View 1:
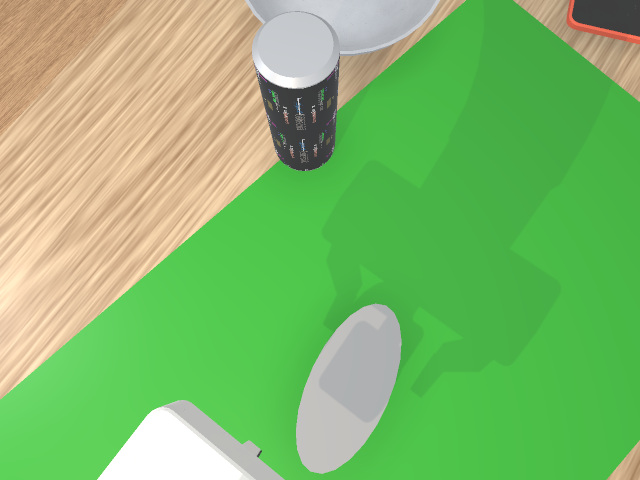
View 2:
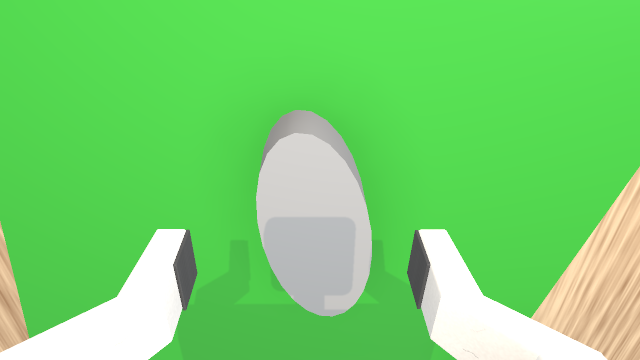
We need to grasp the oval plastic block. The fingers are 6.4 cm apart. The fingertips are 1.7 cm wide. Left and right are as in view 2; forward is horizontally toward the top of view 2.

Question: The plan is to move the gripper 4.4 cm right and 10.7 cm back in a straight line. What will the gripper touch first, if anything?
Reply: Nothing
